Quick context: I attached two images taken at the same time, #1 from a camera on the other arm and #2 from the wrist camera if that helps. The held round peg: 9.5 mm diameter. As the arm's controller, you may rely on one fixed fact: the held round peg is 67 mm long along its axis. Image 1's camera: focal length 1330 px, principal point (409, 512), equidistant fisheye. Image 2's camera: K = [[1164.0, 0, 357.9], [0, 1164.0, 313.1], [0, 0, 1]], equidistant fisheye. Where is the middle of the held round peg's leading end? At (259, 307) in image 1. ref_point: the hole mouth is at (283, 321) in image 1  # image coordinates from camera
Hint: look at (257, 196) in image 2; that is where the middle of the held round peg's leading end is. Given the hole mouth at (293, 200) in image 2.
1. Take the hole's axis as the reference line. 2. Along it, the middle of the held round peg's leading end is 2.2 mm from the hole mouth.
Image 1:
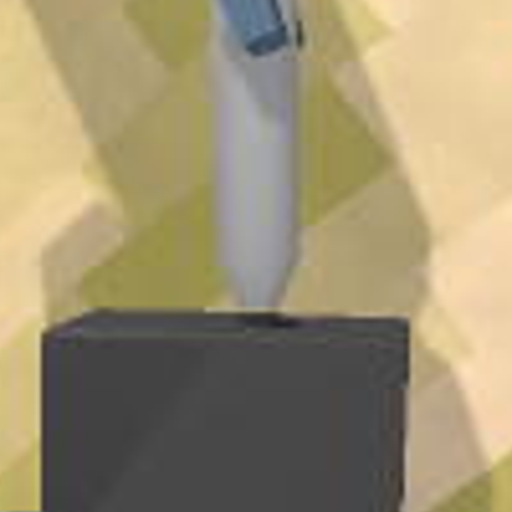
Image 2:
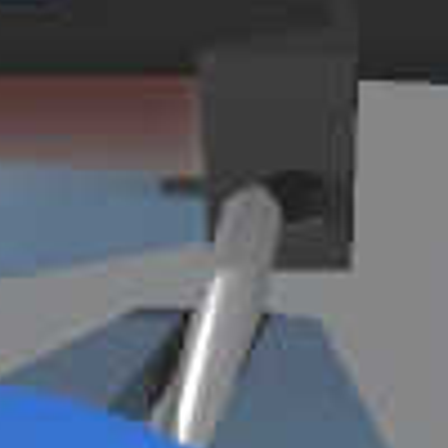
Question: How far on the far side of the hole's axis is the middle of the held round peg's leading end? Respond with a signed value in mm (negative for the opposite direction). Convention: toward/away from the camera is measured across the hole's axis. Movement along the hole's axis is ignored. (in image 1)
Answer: -5.5
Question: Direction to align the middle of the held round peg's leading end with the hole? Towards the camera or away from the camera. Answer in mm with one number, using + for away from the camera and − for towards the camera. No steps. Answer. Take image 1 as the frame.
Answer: 5.5
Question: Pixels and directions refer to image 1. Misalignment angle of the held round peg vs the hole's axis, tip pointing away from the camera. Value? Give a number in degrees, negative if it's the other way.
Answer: 5
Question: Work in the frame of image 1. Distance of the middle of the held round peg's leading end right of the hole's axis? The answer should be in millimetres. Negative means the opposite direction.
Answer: -2.9
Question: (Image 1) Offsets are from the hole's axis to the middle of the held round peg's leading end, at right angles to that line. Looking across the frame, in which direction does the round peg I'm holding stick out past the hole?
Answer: To the left.
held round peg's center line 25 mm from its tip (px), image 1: (256, 90)
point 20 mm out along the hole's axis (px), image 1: (289, 154)
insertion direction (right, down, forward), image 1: [-0.04, 0.97, 0.24]
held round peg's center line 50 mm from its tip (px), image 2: (205, 404)
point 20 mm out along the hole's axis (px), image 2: (292, 275)
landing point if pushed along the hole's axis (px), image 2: (258, 189)
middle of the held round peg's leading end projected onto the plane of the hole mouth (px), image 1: (259, 326)
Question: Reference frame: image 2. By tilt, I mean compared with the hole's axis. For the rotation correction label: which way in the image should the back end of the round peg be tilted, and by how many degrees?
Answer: Right, 6°
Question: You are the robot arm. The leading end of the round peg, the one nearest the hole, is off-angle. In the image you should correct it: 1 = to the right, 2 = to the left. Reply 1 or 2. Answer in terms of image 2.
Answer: 2
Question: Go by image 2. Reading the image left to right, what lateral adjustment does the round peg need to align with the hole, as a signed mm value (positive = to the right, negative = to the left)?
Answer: +5.9 mm
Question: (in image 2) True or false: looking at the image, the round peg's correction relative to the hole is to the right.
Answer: True
